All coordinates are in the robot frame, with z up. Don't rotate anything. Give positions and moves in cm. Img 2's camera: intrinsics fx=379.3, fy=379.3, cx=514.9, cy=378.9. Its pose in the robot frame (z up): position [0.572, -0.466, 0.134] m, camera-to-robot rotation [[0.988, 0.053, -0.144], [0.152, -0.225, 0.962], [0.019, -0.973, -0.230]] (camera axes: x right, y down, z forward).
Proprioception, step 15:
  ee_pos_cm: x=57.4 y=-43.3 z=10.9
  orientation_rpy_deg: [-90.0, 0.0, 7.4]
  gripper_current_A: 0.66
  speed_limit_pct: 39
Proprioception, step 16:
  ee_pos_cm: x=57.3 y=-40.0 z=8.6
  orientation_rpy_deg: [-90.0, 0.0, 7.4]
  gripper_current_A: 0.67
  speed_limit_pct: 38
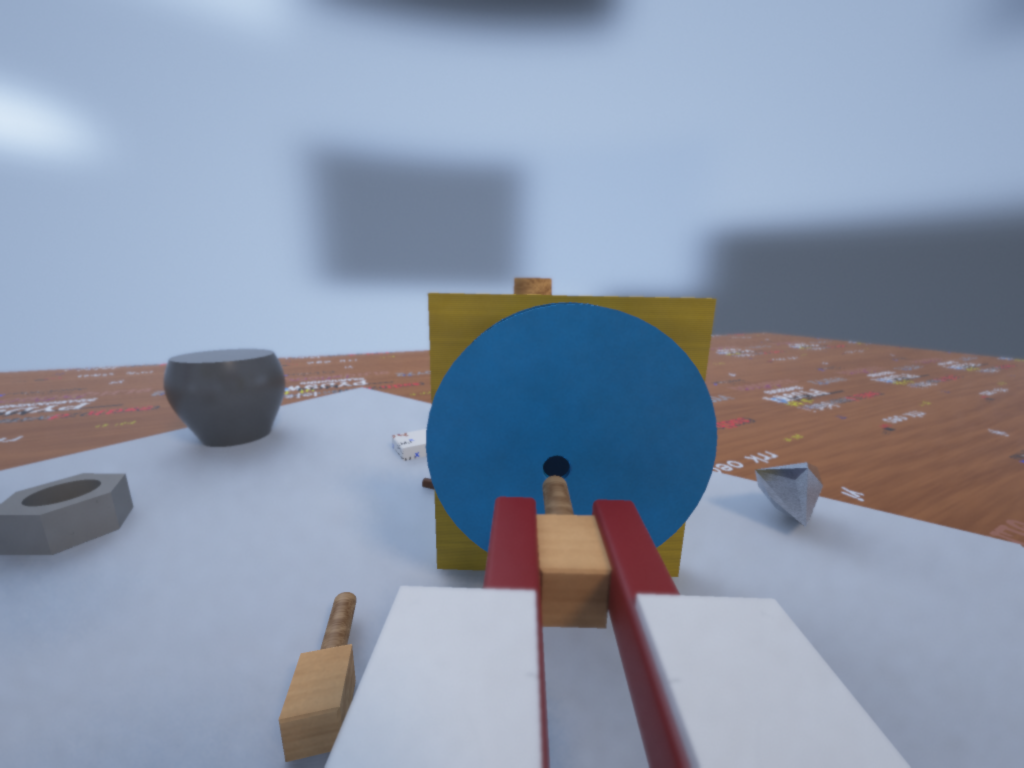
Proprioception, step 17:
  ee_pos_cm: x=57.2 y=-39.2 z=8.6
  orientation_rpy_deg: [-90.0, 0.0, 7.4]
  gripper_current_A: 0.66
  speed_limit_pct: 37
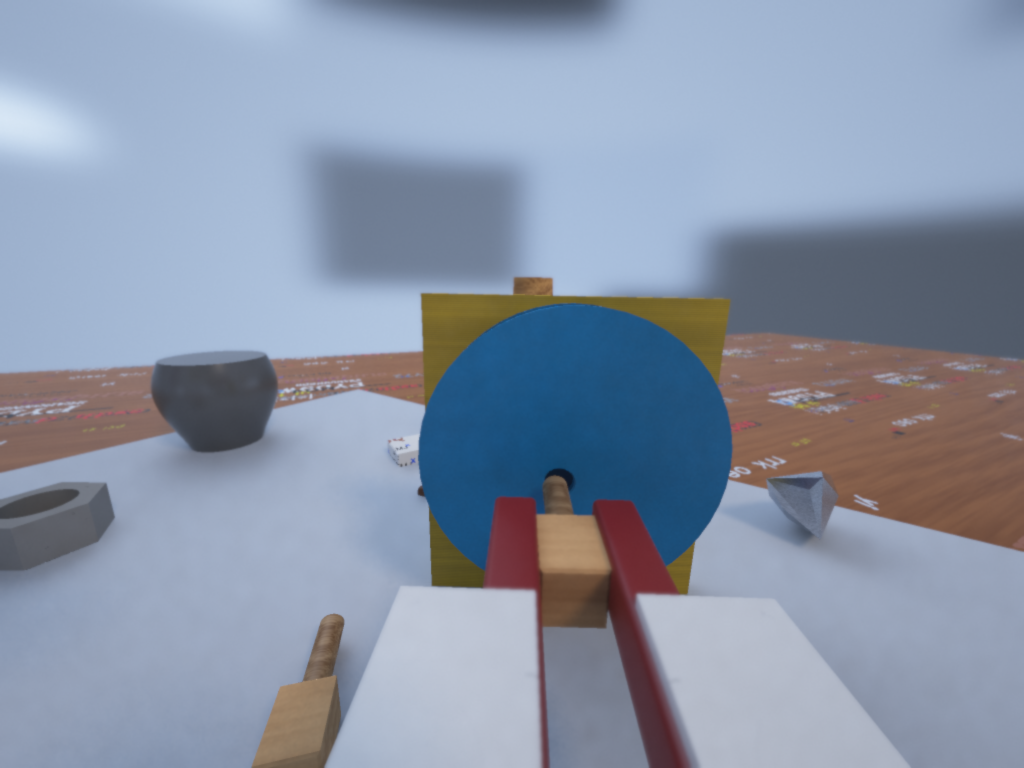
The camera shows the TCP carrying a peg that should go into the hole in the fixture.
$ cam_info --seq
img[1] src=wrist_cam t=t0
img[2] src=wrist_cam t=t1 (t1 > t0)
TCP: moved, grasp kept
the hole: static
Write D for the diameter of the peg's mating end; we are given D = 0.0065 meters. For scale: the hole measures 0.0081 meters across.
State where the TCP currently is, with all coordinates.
x=57.2 y=-39.2 z=8.6

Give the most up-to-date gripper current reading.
0.66 A

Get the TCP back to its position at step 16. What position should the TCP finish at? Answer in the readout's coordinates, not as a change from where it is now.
x=57.3 y=-40.0 z=8.6

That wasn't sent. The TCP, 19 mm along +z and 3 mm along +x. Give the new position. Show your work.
Now at x=57.2 y=-39.2 z=8.6
Move by x=0.3 y=0.0 z=1.9
x: 57.2 + 0.3 = 57.5
y: -39.2 + 0.0 = -39.2
z: 8.6 + 1.9 = 10.5
Answer: x=57.5 y=-39.2 z=10.5
